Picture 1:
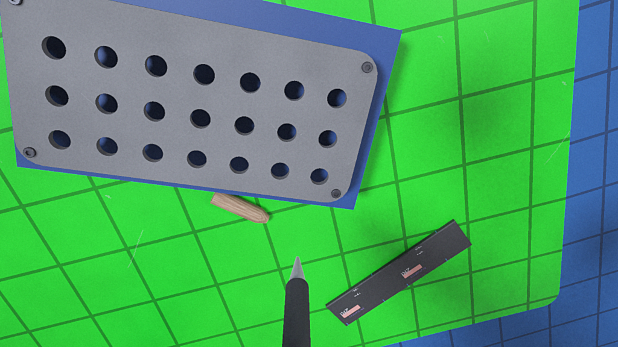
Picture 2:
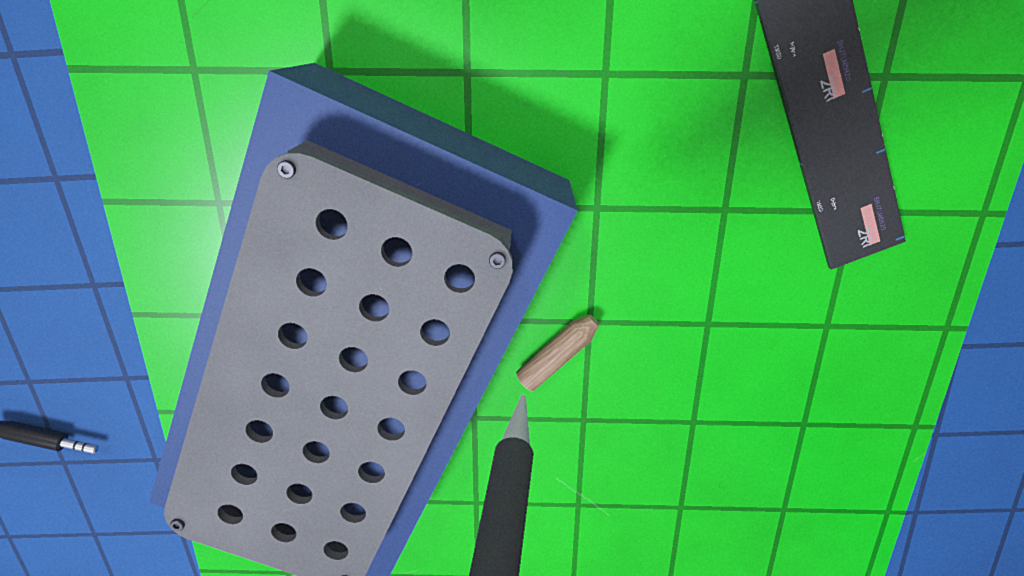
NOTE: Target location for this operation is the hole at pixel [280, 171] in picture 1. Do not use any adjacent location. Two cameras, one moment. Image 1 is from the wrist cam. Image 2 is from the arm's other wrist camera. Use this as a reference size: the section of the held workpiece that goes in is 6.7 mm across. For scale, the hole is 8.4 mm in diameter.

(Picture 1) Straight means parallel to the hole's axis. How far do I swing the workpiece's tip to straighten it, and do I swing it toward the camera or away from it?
5°, toward the camera
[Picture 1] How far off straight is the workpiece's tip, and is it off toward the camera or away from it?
5°, away from the camera
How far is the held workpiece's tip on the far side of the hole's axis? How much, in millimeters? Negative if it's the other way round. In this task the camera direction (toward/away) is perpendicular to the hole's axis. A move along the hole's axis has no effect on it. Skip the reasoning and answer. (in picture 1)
24.5
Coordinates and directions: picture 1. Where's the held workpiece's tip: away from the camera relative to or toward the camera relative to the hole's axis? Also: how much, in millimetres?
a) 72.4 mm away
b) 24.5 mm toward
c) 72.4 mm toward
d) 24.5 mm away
d
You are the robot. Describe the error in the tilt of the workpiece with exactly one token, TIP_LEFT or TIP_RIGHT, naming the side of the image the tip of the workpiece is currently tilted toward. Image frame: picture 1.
TIP_RIGHT
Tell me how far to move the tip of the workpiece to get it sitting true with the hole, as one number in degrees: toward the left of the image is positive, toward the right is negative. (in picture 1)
4°
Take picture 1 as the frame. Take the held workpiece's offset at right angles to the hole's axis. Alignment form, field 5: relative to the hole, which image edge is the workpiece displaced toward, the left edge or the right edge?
Right edge
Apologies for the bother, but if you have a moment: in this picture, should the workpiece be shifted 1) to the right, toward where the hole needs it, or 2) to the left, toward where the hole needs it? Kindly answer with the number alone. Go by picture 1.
2
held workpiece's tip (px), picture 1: (297, 257)
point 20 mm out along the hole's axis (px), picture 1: (281, 190)
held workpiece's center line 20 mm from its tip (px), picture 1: (297, 289)
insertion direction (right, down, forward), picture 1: [-0.10, -0.39, 0.91]
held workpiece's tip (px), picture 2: (523, 396)
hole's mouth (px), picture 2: (435, 332)
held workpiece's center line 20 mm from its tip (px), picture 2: (513, 456)
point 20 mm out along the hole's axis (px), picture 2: (423, 369)
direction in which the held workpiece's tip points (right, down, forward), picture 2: [0.11, -0.44, 0.89]
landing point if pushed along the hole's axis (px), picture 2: (524, 334)
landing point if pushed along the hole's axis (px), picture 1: (293, 217)
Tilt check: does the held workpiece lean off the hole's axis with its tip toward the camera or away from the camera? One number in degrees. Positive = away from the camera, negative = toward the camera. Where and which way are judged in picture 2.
-4
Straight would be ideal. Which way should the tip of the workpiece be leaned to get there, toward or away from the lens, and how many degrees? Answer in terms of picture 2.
Away from the lens, 4°
